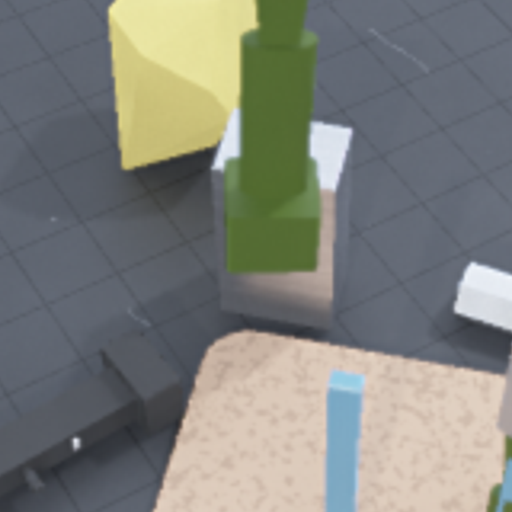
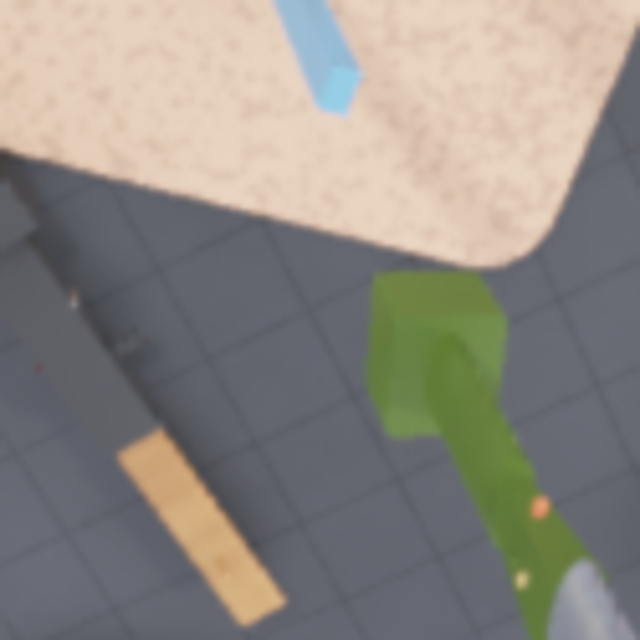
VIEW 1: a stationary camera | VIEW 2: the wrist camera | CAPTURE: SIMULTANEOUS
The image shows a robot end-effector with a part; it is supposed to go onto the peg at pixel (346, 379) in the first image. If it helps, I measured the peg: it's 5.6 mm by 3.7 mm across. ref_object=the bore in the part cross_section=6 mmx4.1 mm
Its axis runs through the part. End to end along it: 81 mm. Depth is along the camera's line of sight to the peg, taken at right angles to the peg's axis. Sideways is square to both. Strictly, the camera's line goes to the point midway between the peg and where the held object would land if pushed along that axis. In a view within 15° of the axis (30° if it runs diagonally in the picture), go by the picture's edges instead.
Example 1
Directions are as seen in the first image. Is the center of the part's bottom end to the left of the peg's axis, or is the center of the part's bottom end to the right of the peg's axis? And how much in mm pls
left, 12 mm
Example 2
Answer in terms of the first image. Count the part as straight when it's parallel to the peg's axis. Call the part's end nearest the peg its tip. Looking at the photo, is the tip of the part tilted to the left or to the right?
To the left.
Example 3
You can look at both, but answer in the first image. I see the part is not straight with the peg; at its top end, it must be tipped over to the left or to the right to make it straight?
It must be tipped to the left.
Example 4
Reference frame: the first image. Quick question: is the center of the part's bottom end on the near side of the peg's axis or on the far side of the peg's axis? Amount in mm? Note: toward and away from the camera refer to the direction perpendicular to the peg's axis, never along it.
near side, 4 mm
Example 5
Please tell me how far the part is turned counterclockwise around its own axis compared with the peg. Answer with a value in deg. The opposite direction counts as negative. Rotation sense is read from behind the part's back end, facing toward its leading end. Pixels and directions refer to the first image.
16
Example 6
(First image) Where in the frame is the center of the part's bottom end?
(270, 244)
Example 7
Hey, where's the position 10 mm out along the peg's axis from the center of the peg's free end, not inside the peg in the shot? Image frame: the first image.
(347, 343)
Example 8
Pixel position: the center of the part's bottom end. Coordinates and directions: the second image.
(421, 329)
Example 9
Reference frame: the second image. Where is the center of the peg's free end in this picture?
(340, 92)
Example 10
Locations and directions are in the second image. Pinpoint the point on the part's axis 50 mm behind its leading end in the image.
(548, 574)
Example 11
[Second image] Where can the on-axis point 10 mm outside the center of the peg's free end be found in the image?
(353, 121)
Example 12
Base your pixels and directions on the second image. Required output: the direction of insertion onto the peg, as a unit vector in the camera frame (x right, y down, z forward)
[-0.02, -0.52, 0.85]
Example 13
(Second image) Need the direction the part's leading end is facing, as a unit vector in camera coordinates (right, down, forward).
[-0.04, -0.48, 0.87]
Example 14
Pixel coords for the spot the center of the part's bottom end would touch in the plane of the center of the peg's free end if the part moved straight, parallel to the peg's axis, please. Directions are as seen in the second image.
(361, 189)
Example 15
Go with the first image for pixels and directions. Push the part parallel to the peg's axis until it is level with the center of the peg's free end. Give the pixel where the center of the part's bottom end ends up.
(274, 399)
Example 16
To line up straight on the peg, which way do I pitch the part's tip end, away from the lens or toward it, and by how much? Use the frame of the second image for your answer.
Toward the lens, 2°
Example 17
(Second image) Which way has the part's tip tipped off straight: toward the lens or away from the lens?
Away from the lens, by 2°.
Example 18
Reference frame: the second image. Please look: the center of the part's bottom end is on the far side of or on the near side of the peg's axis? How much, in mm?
far side, 12 mm
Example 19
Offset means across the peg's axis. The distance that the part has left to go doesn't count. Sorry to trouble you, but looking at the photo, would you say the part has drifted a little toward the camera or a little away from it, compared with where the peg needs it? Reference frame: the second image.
away
